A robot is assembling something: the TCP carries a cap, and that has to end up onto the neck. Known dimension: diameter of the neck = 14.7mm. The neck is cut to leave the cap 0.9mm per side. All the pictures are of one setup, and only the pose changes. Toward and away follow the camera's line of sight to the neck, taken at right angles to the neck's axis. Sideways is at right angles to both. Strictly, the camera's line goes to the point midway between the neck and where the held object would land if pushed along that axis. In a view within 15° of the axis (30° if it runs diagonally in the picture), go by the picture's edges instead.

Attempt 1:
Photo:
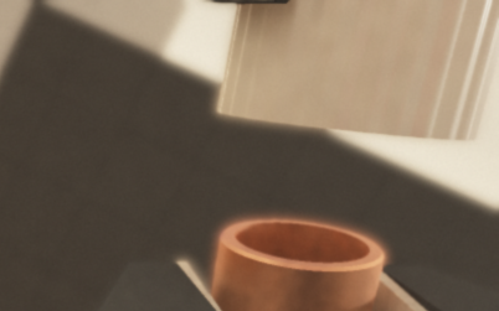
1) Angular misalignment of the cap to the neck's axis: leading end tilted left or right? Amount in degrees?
left, 1°

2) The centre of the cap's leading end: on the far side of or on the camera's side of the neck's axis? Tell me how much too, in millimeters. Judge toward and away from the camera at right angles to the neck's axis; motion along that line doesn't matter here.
far side, 1.5 mm
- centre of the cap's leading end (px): (341, 125)
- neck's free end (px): (300, 241)

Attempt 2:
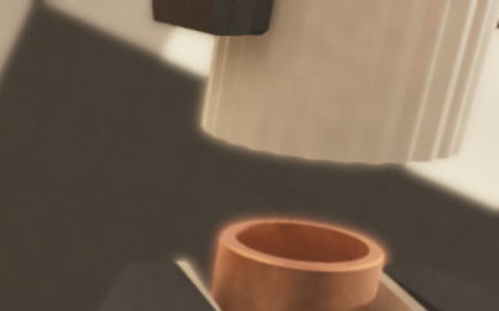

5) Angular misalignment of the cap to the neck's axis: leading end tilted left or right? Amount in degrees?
0°

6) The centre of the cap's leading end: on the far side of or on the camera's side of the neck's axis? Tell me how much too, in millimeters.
far side, 0.4 mm
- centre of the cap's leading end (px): (326, 134)
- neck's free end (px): (300, 241)

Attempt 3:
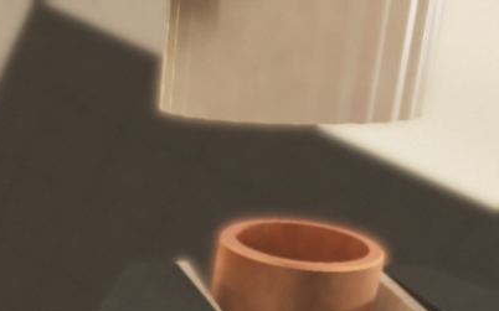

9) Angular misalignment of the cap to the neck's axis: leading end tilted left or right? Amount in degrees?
right, 3°

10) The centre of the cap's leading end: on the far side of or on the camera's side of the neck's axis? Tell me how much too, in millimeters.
camera's side, 2.2 mm
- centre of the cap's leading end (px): (286, 110)
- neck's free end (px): (300, 241)

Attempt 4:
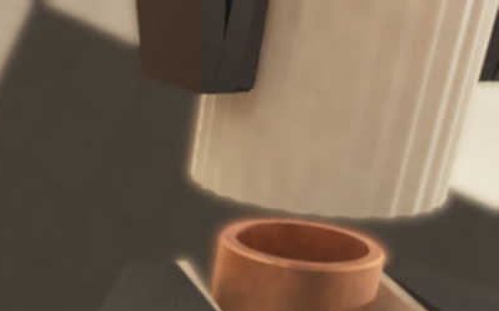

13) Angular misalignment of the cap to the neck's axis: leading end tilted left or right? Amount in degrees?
0°

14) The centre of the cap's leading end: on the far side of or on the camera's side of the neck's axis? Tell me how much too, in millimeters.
0.0 mm
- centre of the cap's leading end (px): (312, 183)
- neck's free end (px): (300, 241)

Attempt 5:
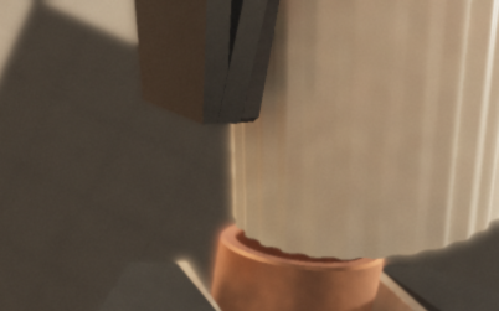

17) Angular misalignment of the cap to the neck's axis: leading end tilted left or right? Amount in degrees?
right, 9°

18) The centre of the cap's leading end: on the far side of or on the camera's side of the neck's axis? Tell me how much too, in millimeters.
camera's side, 0.7 mm
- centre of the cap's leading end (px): (360, 206)
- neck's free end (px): (300, 241)

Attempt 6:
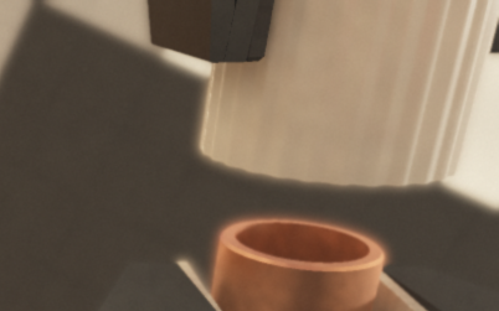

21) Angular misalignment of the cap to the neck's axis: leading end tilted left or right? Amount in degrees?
right, 1°

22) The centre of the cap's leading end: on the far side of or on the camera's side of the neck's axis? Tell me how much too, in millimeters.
far side, 0.5 mm
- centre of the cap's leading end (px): (323, 156)
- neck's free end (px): (300, 241)

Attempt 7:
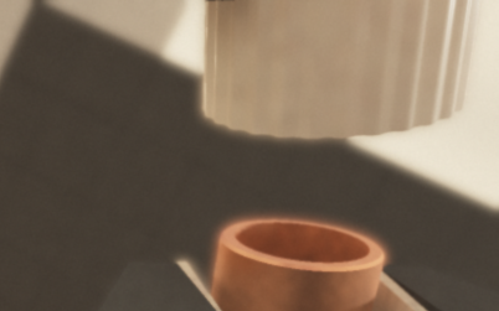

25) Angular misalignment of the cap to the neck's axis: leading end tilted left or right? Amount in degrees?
right, 6°

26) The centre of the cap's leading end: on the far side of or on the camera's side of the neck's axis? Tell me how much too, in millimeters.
far side, 1.9 mm
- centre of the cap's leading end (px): (328, 102)
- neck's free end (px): (300, 241)
